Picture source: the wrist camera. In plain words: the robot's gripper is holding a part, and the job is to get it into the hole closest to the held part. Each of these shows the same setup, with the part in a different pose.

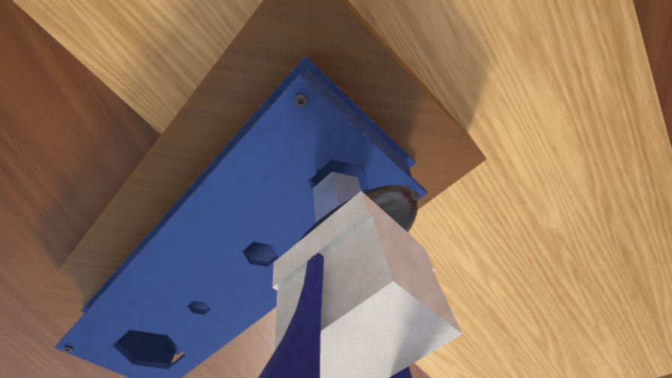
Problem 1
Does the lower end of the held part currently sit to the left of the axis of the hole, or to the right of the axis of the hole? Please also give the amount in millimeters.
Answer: 0.8 mm left
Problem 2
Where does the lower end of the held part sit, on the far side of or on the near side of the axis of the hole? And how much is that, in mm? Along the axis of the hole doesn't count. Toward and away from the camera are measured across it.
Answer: 0.9 mm to the far side
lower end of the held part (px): [337, 192]
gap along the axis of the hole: 2.8 mm

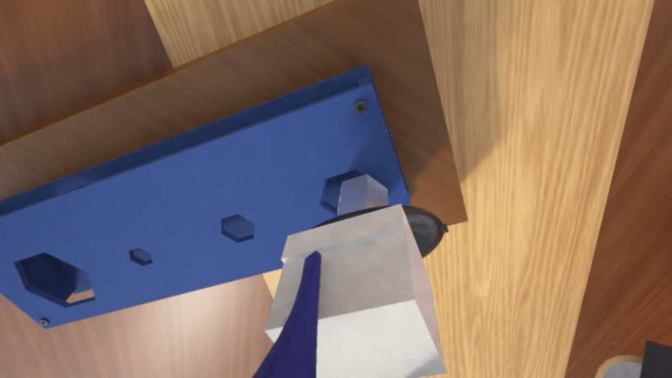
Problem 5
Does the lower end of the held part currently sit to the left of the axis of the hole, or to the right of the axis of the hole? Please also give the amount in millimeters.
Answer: 4.9 mm right
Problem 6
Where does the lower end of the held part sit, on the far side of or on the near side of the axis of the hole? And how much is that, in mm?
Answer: 1.8 mm to the near side
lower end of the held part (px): [362, 194]
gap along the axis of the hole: 2.0 mm

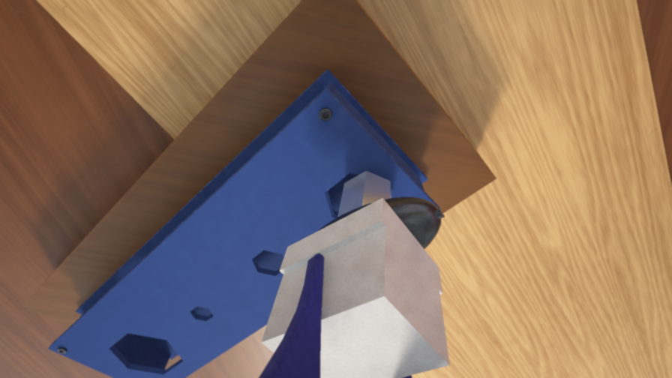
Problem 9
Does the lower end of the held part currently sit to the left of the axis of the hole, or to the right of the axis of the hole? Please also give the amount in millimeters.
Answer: 5.0 mm right
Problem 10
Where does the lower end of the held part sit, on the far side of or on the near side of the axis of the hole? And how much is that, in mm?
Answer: 3.7 mm to the near side
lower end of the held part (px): [368, 191]
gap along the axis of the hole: 1.2 mm

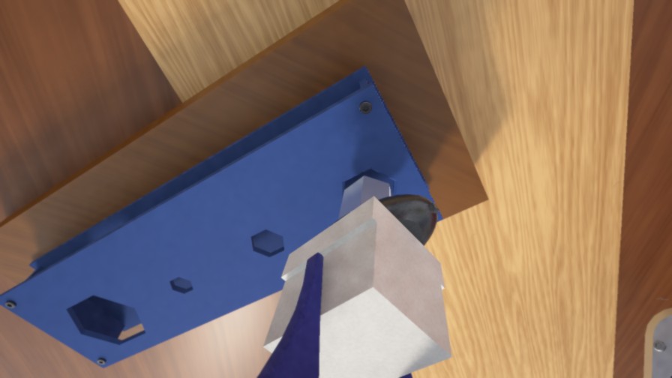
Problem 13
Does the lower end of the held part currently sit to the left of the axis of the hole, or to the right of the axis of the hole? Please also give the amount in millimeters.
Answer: 0.2 mm left
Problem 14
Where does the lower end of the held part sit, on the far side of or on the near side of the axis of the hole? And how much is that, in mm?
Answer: 3.3 mm to the near side
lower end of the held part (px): [369, 196]
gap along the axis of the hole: 6.4 mm

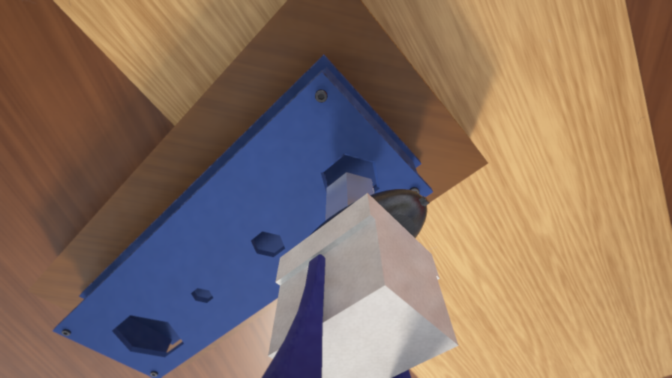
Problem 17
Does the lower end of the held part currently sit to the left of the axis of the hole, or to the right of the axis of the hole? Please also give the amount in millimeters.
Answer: 0.0 mm
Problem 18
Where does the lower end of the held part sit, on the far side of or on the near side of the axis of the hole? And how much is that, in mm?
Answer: 0.0 mm
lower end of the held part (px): [351, 193]
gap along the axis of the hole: 8.8 mm
